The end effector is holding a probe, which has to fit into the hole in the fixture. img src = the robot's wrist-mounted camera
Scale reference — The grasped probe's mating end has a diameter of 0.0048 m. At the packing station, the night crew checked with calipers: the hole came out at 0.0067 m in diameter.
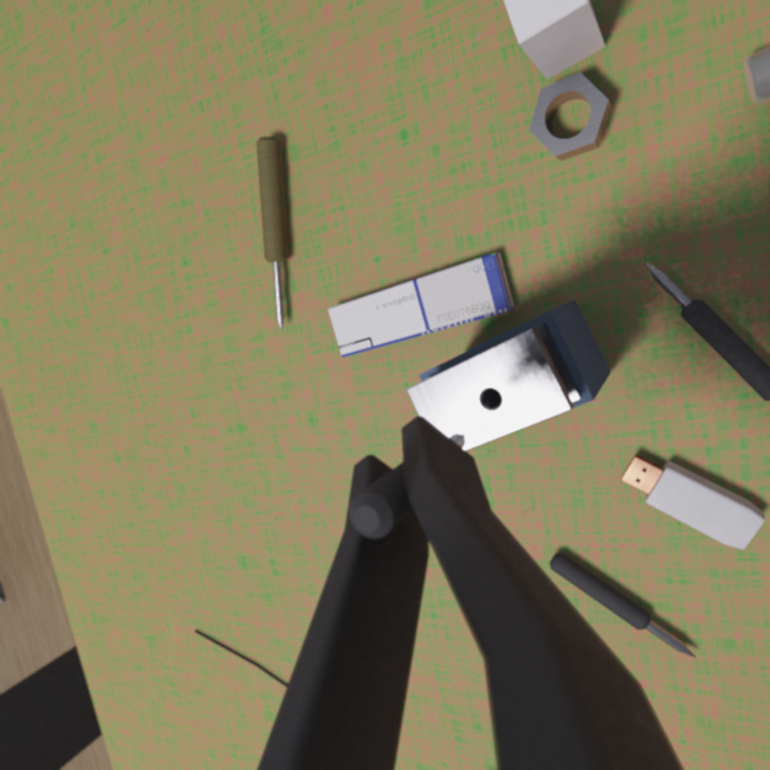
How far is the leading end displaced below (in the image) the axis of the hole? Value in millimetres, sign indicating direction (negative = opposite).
6

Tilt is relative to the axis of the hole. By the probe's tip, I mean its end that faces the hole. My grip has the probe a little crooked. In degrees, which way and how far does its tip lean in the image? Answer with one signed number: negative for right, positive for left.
3.8°

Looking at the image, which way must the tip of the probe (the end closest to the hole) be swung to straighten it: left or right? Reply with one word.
right

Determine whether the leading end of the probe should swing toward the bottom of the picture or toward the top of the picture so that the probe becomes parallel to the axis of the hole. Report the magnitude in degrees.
3.4 degrees up

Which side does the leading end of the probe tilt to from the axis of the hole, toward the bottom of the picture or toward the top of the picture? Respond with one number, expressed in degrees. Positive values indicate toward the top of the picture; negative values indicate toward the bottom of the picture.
-3.4

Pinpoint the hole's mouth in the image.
[490, 399]

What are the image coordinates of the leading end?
[464, 435]

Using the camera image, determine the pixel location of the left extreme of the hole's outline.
[481, 398]

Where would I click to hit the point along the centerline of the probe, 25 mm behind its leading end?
[438, 457]

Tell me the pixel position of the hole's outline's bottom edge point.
[490, 408]

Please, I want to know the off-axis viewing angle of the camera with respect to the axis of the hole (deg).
21.5

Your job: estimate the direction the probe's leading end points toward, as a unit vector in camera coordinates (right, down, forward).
[0.39, -0.15, 0.91]

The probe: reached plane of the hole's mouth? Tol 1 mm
no

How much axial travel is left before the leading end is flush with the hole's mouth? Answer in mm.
25 mm

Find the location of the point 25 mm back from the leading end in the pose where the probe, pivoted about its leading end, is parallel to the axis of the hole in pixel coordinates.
[432, 462]

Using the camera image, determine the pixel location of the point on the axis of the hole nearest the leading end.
[465, 418]

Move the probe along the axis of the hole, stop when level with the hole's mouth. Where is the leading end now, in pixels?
[489, 415]
